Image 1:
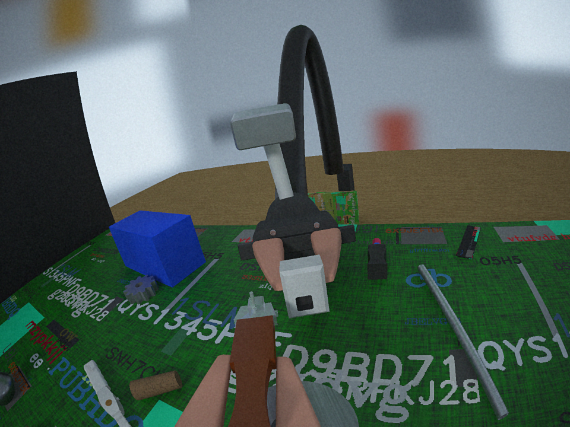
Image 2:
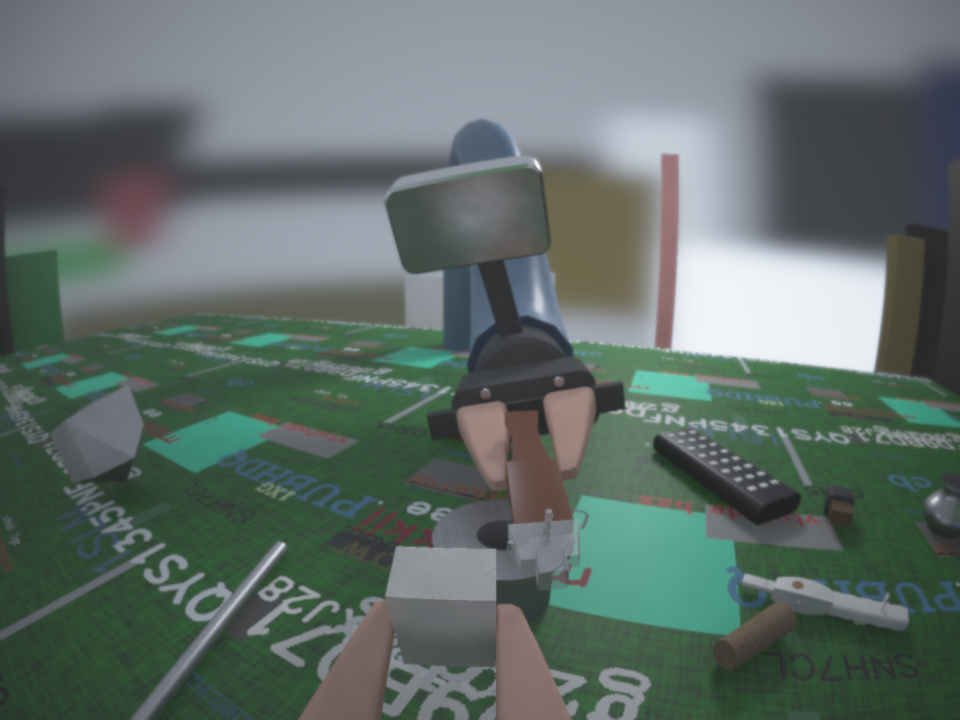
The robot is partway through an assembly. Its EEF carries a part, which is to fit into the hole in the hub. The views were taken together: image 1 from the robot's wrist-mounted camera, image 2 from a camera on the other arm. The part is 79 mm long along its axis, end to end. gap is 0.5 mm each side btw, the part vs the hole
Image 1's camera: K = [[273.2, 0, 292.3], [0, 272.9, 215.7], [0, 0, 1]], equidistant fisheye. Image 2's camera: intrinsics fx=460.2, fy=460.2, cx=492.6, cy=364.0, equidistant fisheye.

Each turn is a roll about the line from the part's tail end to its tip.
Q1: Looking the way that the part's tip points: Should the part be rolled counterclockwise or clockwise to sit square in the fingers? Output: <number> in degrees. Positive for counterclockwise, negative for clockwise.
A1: -9
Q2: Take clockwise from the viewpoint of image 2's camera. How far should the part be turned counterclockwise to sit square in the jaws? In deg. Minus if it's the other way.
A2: +9
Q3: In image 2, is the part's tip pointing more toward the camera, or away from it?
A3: Toward
